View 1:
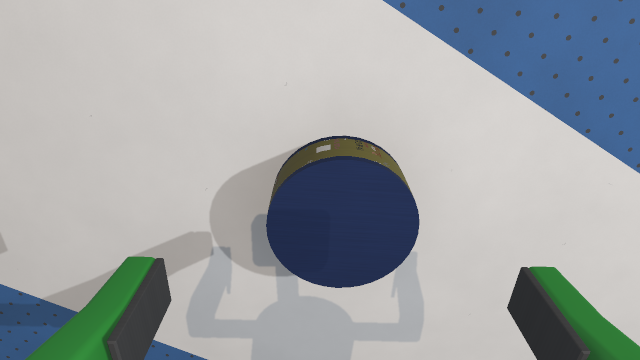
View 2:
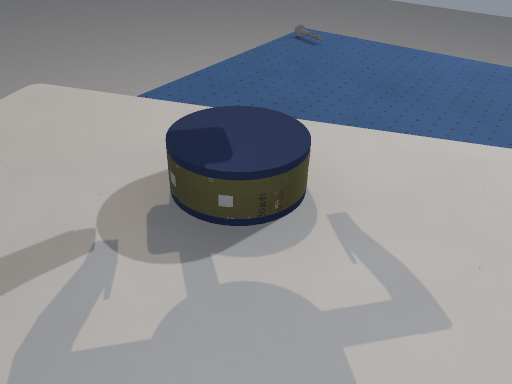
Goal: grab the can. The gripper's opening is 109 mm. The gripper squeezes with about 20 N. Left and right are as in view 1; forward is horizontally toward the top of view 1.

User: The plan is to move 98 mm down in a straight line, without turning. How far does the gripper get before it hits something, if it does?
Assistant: All the way
